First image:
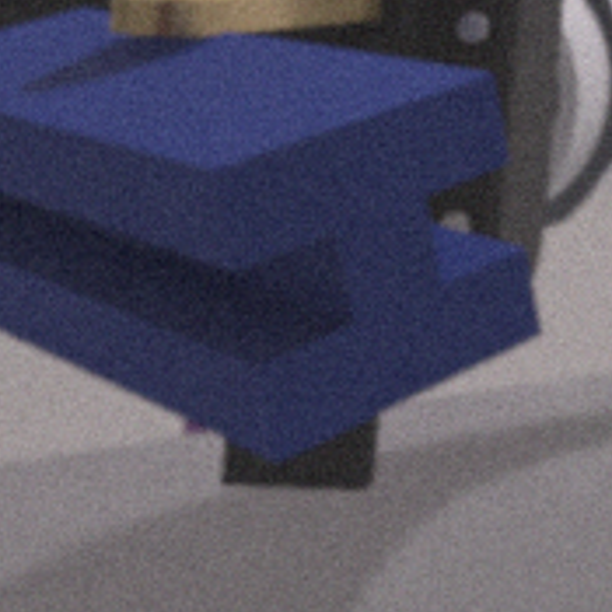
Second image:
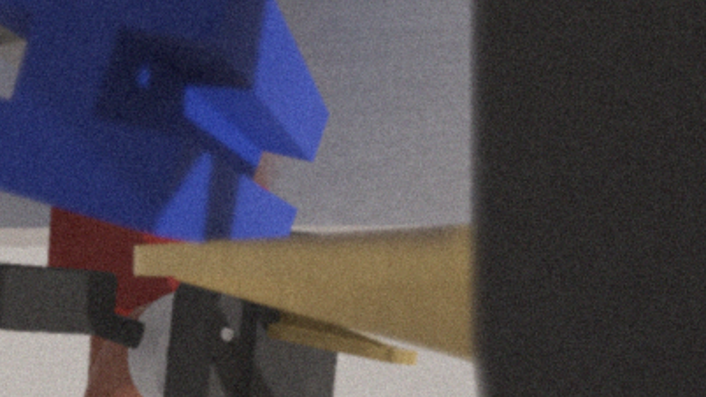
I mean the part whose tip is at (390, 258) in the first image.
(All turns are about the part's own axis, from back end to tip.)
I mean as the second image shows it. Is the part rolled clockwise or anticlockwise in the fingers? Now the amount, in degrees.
Clockwise, 17°

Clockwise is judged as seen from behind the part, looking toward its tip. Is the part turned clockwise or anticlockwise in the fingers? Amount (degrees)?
Clockwise, 17°

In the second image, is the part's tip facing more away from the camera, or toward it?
Away

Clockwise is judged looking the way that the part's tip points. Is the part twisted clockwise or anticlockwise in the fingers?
Clockwise

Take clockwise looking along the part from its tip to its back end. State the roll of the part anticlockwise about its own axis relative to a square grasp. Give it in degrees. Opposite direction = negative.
17
